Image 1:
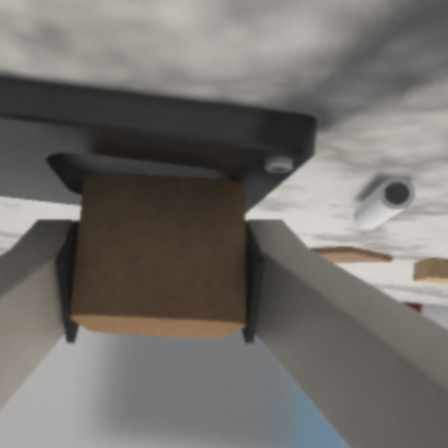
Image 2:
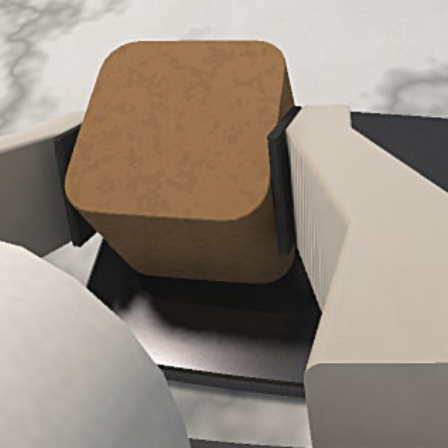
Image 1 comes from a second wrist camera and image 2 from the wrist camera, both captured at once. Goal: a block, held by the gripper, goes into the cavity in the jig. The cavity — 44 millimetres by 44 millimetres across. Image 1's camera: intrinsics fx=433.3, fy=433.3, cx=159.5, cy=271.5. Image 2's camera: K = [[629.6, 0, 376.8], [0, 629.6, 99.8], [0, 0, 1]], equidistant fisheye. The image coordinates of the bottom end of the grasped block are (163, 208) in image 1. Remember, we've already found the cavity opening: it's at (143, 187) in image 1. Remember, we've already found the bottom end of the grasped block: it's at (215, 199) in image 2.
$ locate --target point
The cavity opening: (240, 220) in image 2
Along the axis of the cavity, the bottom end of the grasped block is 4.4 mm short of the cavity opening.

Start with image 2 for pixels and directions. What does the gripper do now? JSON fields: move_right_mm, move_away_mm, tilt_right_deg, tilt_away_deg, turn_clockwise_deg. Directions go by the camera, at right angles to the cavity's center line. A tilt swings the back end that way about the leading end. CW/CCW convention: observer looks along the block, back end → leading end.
{"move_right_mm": 4.5, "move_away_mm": -3.9, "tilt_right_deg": 7, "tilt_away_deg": 8, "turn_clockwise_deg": 1}
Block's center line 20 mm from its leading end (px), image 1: (159, 283)
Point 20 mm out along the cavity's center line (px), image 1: (134, 264)
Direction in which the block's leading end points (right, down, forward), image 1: [0.05, -0.97, 0.23]
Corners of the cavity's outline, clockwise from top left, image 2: (172, 139), (347, 153), (329, 318), (122, 293)
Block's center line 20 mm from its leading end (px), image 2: (191, 153)
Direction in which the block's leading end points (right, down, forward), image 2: [0.02, 0.58, 0.82]
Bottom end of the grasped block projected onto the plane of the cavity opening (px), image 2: (218, 210)
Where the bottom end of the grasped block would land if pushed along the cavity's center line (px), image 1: (165, 191)

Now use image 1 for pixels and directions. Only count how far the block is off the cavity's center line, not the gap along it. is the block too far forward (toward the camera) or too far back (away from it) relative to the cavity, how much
too far back, 1.8 mm

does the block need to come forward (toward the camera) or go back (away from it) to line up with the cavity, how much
forward, 1.8 mm
